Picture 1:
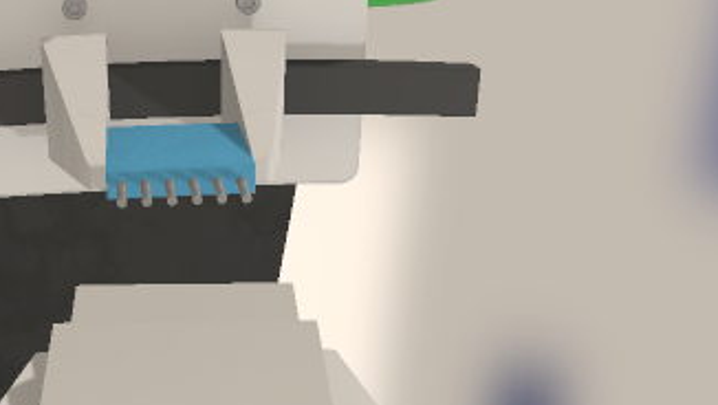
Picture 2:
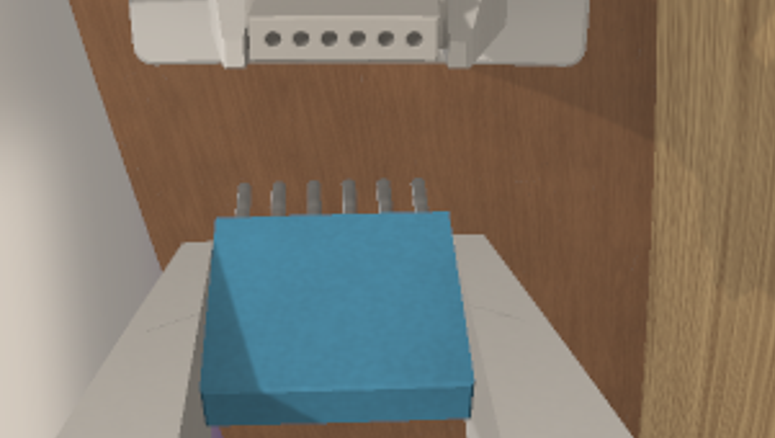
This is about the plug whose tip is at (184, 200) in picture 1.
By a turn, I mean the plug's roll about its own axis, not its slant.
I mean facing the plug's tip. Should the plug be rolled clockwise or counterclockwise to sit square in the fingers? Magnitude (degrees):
0°
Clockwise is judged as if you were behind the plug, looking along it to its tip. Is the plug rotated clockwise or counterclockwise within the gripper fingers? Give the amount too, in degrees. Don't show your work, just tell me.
0°
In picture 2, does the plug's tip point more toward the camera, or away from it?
away
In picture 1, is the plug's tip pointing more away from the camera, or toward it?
toward
